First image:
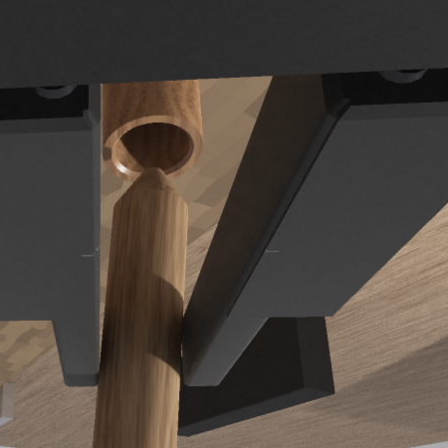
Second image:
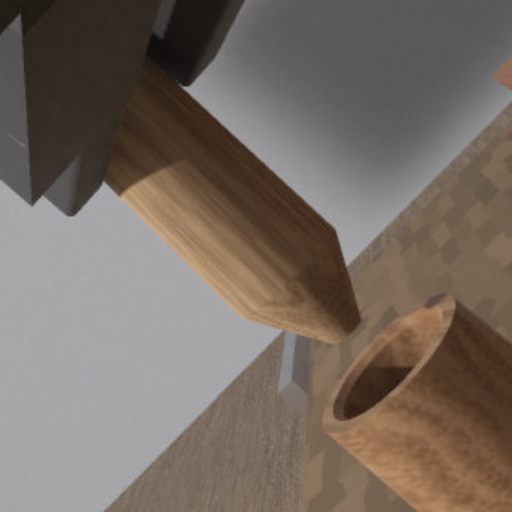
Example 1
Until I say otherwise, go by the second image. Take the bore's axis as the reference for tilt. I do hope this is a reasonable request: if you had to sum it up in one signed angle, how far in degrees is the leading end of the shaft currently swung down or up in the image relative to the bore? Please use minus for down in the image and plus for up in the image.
-4°
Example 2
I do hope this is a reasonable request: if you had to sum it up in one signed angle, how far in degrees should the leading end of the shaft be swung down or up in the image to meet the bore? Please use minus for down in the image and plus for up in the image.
+4°
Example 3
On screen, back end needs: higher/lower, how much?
Lower, 4°
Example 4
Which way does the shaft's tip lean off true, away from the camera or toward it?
Toward
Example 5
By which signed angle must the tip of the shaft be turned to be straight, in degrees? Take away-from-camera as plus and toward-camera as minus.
+3°
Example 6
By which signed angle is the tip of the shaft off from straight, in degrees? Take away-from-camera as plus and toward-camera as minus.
-3°
